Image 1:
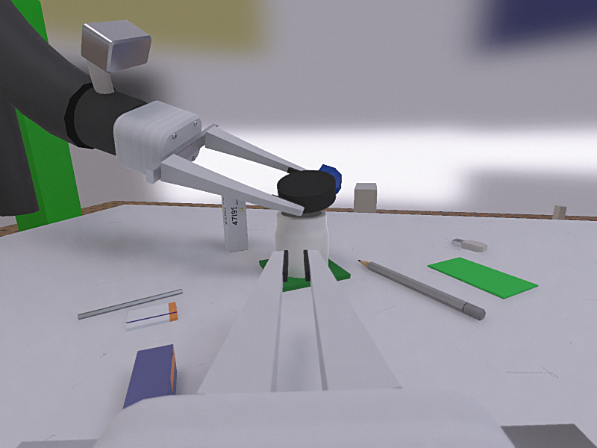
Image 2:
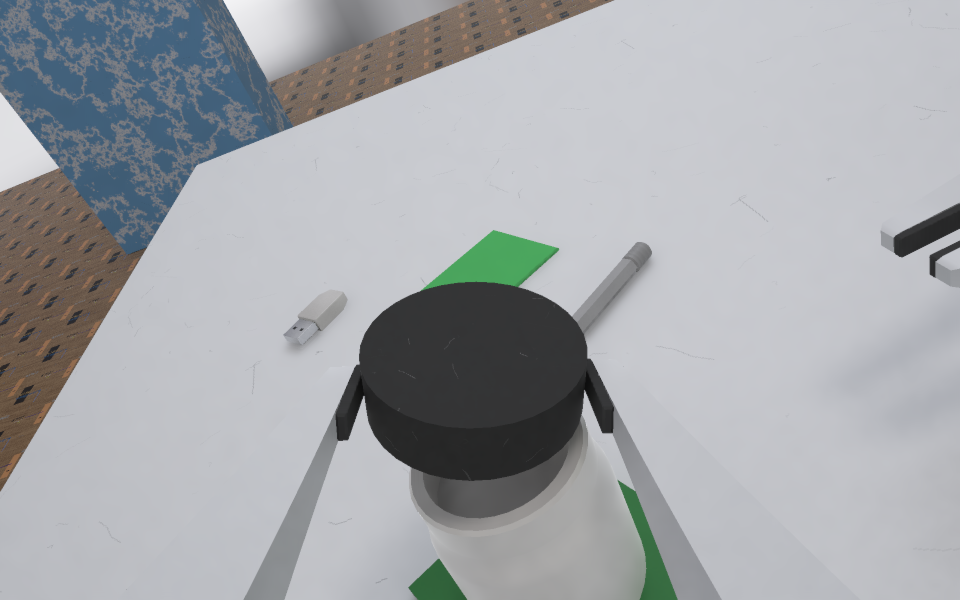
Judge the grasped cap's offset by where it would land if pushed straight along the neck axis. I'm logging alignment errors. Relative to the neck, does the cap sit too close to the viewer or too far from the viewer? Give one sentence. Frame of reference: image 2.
It sits too far from the viewer.

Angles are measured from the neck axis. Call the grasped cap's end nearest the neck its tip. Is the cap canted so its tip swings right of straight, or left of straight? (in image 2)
Left

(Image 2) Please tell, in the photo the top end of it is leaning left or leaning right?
right
